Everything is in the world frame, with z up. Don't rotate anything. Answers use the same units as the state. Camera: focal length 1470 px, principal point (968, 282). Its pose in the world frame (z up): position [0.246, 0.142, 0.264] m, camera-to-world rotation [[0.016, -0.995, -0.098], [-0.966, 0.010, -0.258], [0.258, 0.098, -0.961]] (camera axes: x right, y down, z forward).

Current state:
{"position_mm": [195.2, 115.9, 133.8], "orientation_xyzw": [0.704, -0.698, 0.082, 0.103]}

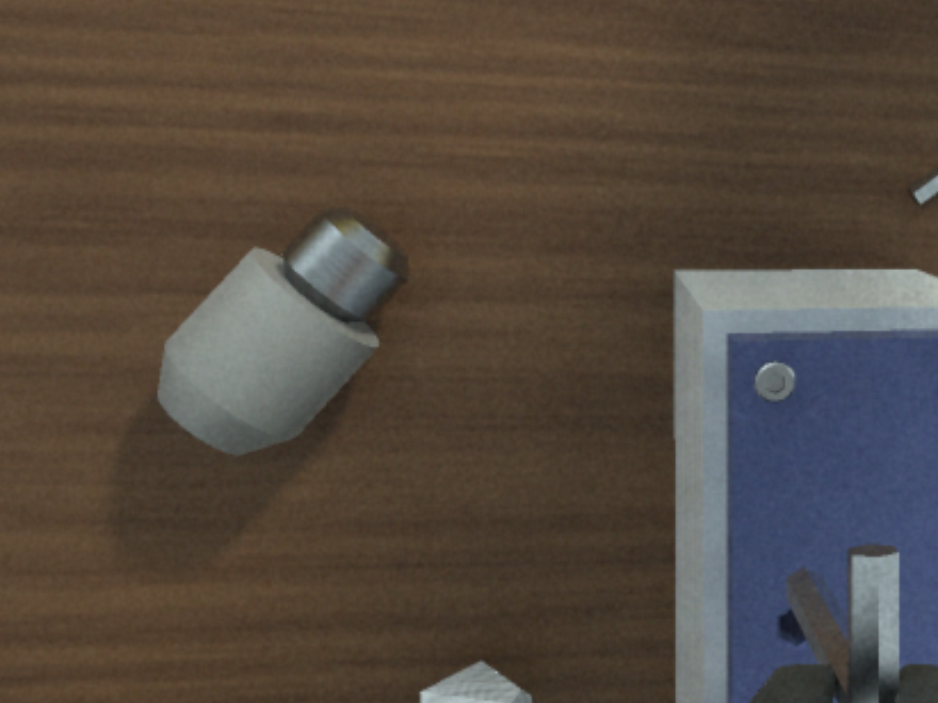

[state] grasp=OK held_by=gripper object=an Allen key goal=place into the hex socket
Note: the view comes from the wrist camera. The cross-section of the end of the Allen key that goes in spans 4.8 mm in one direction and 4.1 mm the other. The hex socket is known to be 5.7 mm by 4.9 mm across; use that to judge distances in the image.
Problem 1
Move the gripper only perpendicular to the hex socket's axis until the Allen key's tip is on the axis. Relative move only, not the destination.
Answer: [-15.7, -4.0, 0.0]
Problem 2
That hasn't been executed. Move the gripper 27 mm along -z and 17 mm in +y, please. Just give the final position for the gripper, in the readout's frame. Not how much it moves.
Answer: [195.2, 132.9, 106.8]
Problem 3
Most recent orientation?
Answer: [0.704, -0.698, 0.082, 0.103]
